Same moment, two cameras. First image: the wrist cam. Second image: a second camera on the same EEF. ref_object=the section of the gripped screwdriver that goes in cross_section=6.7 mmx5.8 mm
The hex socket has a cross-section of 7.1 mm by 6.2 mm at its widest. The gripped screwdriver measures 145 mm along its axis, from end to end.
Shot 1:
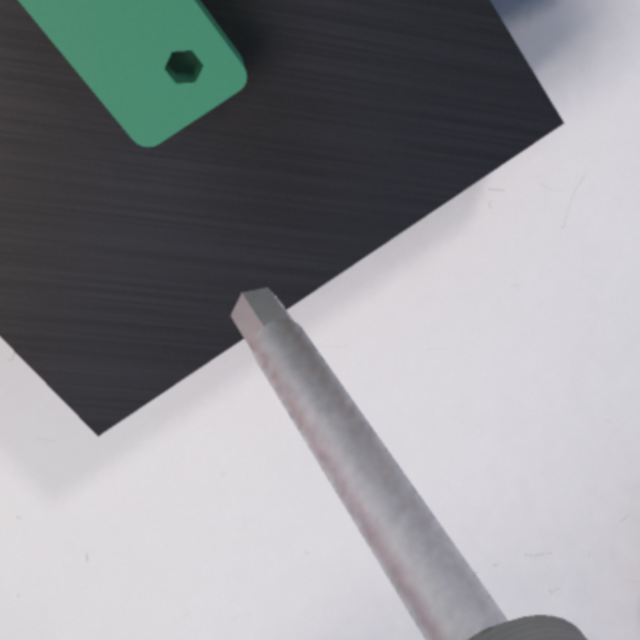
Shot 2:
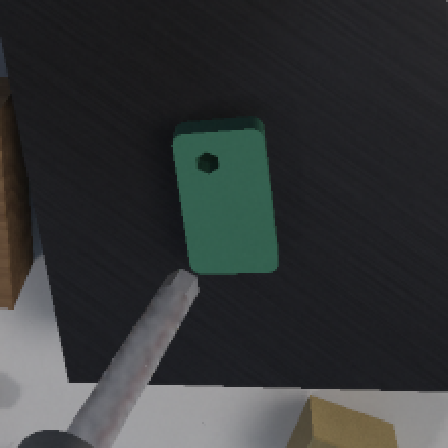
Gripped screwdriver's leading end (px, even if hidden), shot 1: [255, 308]
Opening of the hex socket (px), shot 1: [183, 67]
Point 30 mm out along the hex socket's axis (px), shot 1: [189, 111]
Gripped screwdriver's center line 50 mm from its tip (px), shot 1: [403, 534]
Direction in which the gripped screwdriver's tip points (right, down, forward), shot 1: [-0.47, -0.38, 0.79]
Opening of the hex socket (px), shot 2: [207, 162]
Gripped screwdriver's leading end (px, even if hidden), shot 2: [183, 282]
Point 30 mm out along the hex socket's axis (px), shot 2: [202, 209]
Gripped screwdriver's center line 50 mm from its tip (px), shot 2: [111, 401]
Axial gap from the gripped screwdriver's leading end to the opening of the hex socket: 0.0873 m
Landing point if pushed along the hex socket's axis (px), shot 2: [204, 125]
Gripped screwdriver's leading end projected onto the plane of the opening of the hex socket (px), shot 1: [219, 117]
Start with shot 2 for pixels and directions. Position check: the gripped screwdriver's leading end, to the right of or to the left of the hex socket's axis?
Left
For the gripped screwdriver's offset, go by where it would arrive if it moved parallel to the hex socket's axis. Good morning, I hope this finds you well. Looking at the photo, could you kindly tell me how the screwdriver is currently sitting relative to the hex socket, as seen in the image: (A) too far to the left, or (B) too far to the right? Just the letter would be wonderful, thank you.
A
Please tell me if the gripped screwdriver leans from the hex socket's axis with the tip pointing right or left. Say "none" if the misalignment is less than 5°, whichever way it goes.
Right
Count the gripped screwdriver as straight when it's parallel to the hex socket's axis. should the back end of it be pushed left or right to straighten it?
right
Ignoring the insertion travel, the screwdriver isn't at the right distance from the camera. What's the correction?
Move it farther from the camera.
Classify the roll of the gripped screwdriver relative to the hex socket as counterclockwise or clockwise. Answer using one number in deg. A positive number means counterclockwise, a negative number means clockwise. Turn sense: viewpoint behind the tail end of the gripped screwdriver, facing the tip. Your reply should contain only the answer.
0
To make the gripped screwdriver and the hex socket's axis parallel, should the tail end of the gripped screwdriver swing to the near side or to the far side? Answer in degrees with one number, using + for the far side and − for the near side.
6
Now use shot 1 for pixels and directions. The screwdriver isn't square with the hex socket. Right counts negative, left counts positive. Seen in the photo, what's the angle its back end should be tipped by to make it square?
11°
